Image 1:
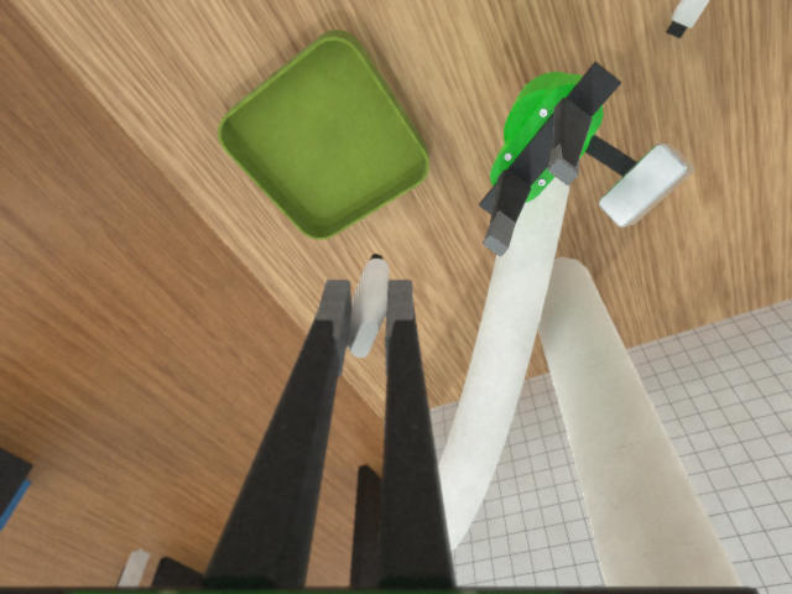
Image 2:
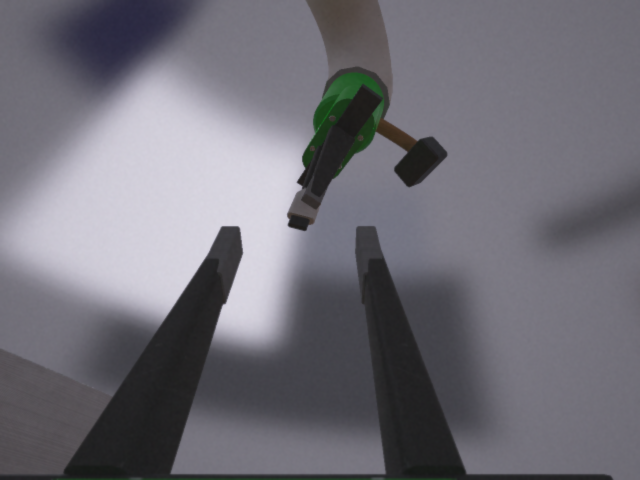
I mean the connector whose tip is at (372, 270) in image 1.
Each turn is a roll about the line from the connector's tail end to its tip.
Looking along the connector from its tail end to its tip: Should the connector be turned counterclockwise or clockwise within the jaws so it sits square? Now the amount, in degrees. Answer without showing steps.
Counterclockwise, 22°
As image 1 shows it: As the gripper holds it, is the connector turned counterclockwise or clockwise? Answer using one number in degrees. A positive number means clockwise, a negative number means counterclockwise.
+22
